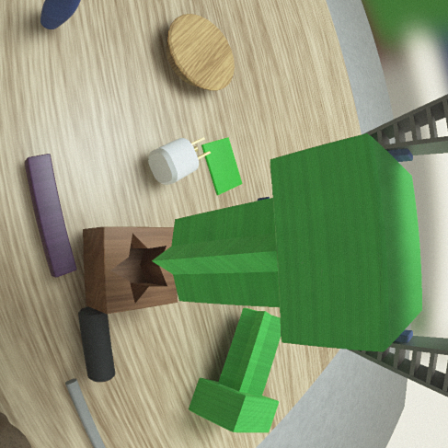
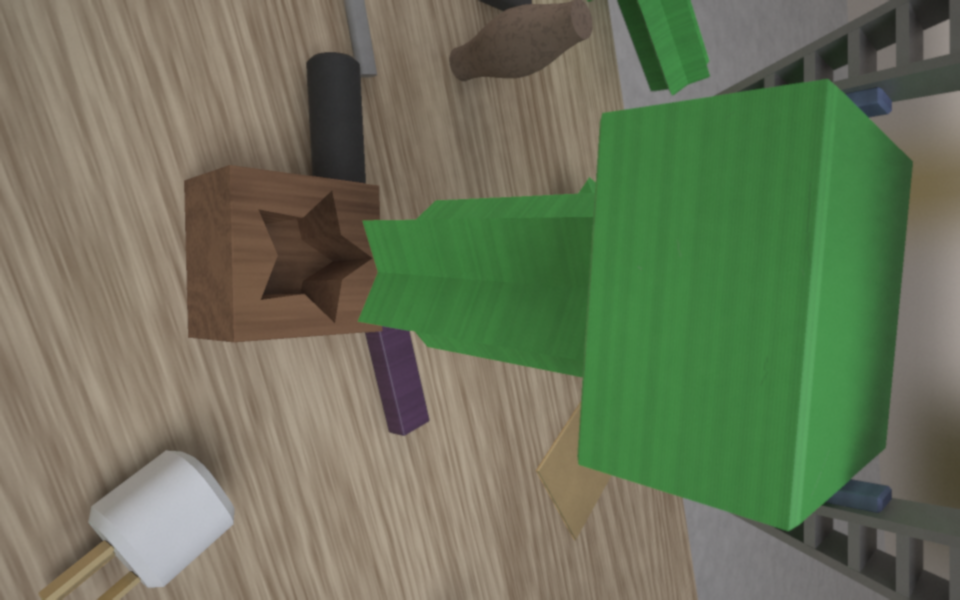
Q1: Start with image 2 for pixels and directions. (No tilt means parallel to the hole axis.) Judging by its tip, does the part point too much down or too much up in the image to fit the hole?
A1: up
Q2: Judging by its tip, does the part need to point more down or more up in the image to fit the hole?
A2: down
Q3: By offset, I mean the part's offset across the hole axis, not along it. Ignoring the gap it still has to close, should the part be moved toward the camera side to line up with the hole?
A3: Yes
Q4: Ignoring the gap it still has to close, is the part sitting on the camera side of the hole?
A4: No
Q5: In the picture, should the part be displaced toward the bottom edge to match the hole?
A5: No
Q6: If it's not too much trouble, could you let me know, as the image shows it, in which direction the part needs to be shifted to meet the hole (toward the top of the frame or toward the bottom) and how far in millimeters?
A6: Toward the top of the frame, 7.0 mm
